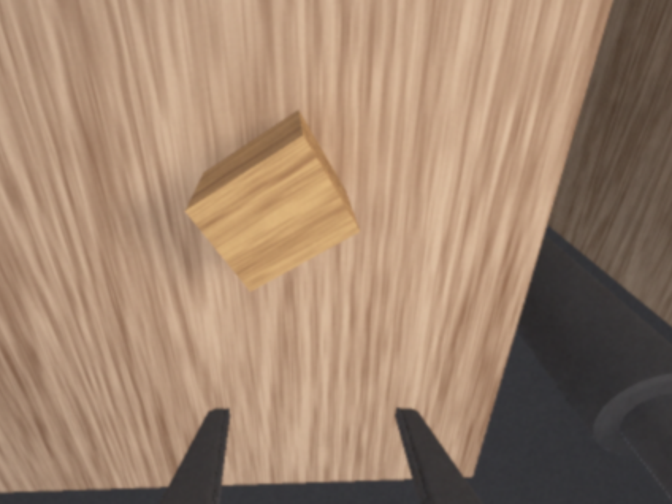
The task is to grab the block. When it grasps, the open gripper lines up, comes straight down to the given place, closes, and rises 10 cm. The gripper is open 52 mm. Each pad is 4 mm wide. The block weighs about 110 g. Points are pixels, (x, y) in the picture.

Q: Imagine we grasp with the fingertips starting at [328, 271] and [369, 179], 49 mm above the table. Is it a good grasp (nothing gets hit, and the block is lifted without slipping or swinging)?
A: No.
